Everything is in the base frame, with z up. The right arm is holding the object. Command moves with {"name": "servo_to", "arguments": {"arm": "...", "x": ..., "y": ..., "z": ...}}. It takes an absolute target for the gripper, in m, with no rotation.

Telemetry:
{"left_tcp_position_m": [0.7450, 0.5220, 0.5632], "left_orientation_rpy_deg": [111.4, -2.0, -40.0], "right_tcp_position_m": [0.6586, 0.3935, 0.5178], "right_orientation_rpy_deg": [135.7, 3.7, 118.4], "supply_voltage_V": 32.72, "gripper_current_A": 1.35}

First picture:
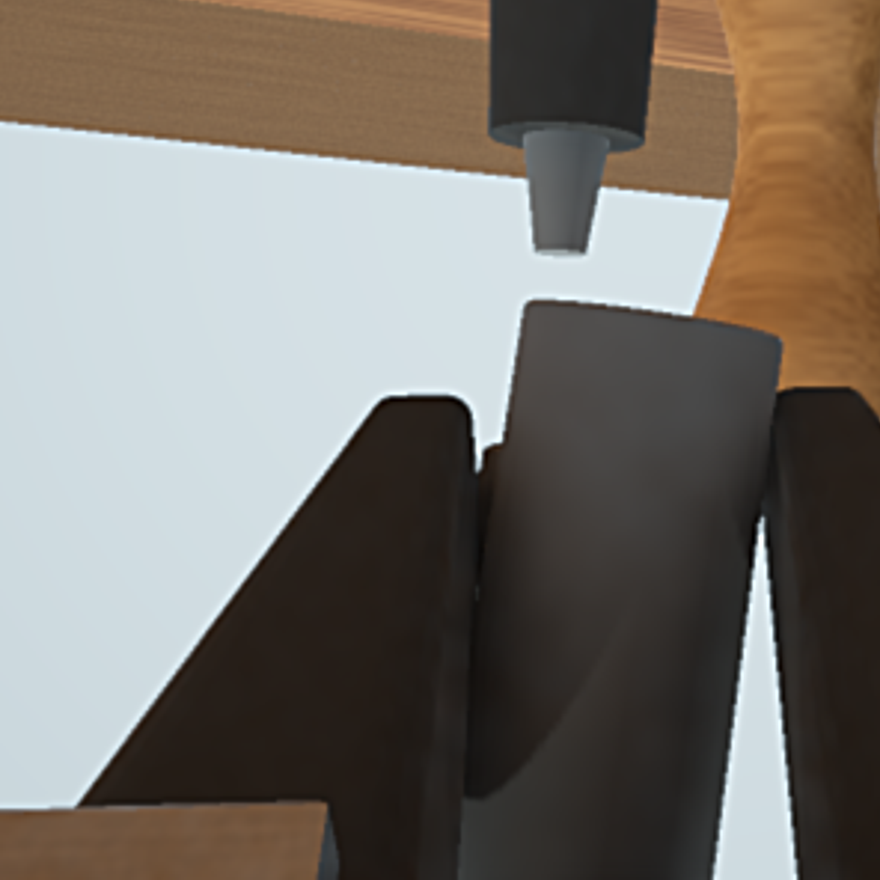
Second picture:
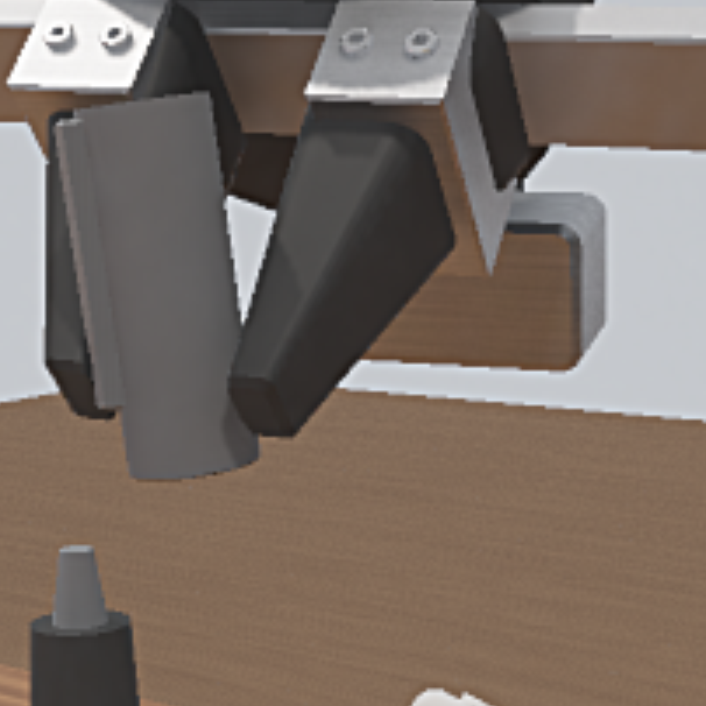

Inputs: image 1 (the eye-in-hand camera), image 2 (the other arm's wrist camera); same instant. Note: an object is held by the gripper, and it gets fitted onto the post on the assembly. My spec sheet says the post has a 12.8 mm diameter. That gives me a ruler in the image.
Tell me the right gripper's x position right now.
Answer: 0.6586

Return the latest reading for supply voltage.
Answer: 32.72 V
